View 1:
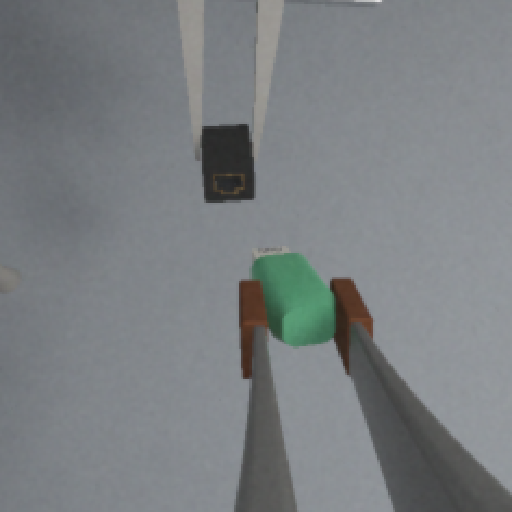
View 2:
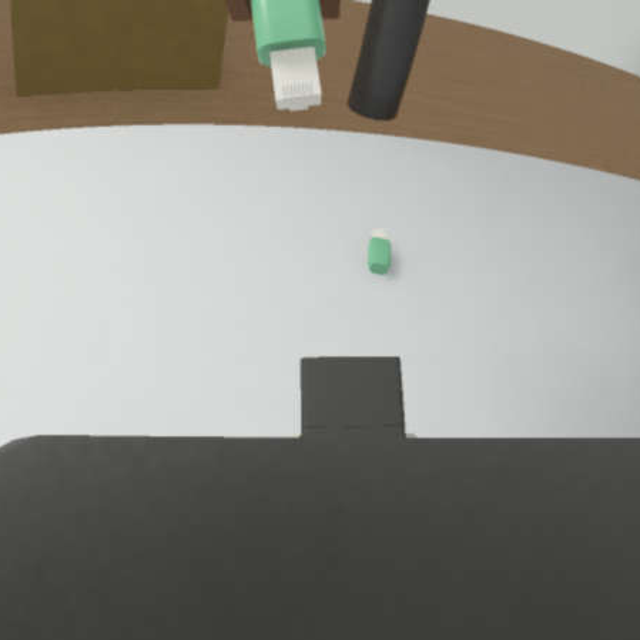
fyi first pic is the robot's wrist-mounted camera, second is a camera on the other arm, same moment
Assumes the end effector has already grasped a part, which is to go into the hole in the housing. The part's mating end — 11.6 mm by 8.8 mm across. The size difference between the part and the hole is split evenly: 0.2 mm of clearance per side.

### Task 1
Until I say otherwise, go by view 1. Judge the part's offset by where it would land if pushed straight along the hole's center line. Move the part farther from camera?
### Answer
Yes
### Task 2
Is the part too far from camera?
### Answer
No
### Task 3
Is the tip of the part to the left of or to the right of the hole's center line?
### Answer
right
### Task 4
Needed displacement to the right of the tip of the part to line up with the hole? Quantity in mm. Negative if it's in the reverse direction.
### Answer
-12
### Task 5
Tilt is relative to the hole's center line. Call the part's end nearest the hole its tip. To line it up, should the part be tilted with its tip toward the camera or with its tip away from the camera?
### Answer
Tilt it 23° with its tip toward the camera.
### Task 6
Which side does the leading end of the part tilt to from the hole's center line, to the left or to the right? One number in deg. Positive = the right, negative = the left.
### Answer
-8
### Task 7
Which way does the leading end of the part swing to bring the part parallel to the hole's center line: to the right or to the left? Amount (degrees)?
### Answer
right, 8°
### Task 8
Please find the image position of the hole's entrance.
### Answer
(228, 182)
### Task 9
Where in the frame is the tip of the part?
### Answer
(269, 257)
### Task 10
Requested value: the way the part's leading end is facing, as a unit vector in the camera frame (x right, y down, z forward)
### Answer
[-0.20, -0.25, 0.95]
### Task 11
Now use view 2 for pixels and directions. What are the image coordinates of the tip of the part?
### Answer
(298, 102)
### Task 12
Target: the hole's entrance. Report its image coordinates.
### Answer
(347, 373)
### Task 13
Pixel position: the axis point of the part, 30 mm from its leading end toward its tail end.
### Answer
(285, 9)
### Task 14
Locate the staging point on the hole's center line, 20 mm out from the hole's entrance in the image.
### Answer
(344, 299)
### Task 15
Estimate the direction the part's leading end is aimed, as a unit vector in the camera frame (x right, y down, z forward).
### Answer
[0.13, 0.98, 0.14]
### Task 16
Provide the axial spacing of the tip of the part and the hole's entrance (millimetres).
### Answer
68 mm
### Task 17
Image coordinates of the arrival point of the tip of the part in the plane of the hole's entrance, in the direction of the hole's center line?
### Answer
(300, 337)
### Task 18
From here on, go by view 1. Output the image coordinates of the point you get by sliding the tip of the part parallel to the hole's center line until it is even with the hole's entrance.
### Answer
(253, 140)
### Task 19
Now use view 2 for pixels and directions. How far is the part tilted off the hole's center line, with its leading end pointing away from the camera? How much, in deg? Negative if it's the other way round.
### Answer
24
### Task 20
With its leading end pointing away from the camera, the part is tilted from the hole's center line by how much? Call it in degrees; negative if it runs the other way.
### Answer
24
